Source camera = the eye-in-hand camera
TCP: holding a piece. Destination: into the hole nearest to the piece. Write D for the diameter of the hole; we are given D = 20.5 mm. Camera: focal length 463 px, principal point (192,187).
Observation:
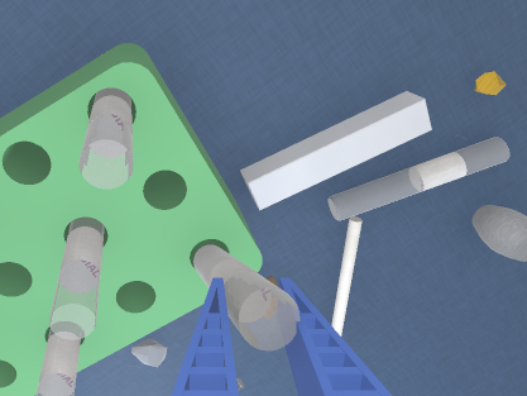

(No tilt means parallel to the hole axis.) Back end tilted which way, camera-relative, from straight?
Toward the camera.
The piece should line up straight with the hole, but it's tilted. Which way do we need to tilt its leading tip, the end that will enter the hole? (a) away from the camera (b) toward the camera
b
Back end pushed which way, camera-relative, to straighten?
Away from the camera.
